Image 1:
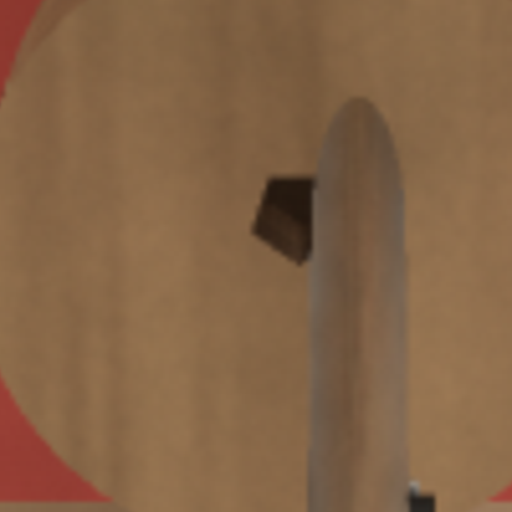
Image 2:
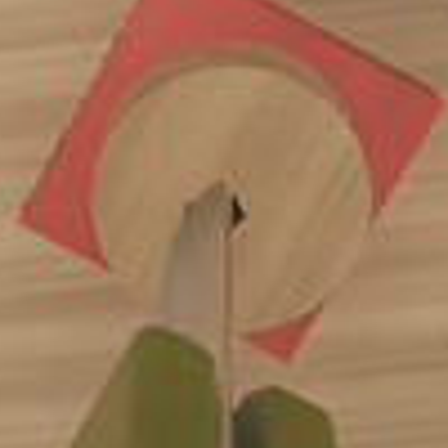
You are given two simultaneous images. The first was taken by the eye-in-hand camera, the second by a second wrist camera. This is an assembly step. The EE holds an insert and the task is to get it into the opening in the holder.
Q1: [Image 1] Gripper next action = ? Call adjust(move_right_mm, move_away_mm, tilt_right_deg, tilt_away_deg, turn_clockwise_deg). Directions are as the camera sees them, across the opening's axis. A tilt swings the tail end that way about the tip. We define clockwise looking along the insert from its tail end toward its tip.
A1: adjust(-2.5, 1.3, 0, 0, 0)
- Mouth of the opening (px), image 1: (299, 217)
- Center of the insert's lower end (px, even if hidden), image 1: (358, 190)
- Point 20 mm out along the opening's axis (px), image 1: (289, 407)
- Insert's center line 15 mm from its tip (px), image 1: (358, 323)
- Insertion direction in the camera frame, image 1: [0.00, -0.18, 0.98]
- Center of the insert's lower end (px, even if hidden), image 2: (197, 213)
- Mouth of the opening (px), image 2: (225, 213)
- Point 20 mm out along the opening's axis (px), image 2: (229, 293)
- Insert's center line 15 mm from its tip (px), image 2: (197, 270)
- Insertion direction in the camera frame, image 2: [0.00, -0.18, 0.98]
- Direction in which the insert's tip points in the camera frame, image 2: [0.00, -0.18, 0.98]
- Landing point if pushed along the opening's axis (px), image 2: (197, 212)
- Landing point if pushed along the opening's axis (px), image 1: (358, 188)
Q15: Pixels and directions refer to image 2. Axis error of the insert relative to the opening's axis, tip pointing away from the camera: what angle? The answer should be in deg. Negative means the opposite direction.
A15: 0
